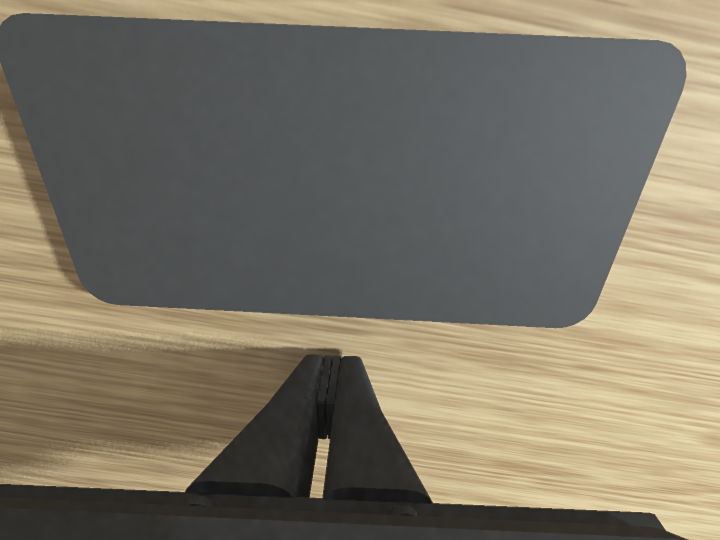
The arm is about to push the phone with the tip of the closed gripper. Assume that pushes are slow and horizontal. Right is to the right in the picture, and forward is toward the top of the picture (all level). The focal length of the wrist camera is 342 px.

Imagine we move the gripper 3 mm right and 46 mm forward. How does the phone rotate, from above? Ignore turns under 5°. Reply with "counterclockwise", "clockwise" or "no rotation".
no rotation

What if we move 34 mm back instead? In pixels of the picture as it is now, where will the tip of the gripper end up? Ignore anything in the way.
[336, 444]

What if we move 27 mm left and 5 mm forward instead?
[247, 359]
